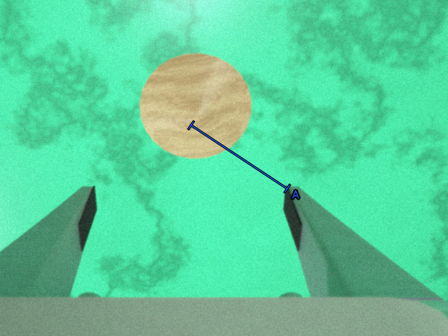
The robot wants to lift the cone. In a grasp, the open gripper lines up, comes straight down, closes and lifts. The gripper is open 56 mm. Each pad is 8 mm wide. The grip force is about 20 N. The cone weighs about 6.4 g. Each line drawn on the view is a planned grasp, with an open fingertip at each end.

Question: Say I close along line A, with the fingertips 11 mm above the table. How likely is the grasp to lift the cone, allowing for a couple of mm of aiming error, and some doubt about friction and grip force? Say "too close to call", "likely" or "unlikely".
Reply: unlikely
